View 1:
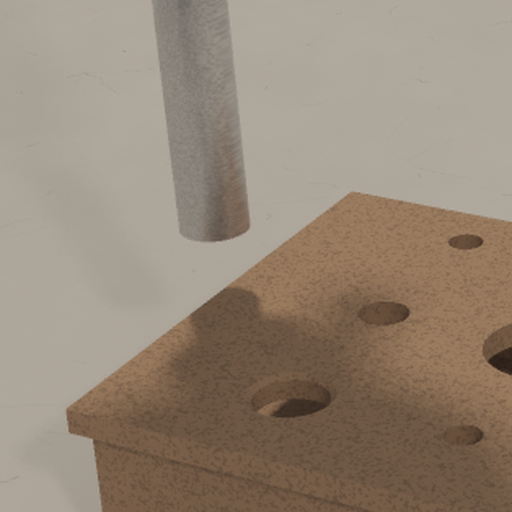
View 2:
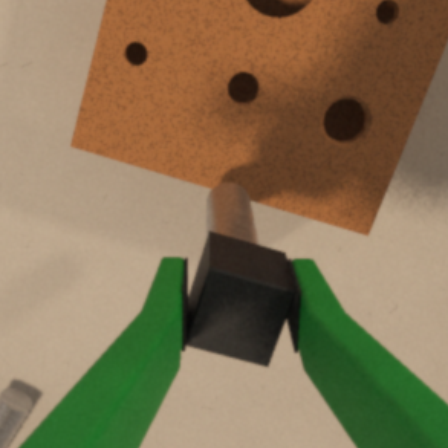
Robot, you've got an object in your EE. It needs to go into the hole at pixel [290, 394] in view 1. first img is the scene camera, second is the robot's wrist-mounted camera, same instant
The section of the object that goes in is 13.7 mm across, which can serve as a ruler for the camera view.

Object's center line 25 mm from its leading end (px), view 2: (230, 230)
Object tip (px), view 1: (214, 227)
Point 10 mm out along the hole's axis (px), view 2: (353, 126)
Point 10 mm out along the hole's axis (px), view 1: (286, 345)
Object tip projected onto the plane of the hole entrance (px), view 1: (220, 291)

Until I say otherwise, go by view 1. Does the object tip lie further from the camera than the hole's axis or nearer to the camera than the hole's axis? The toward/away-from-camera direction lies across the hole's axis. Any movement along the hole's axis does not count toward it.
Further
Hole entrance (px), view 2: (346, 121)

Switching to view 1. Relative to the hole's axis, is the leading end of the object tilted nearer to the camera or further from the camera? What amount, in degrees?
1° nearer
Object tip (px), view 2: (228, 204)
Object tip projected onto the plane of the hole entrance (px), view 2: (226, 192)

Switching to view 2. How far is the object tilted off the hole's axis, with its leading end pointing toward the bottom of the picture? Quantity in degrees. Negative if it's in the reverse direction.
-1

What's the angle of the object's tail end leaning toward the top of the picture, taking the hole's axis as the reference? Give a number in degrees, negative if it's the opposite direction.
-1
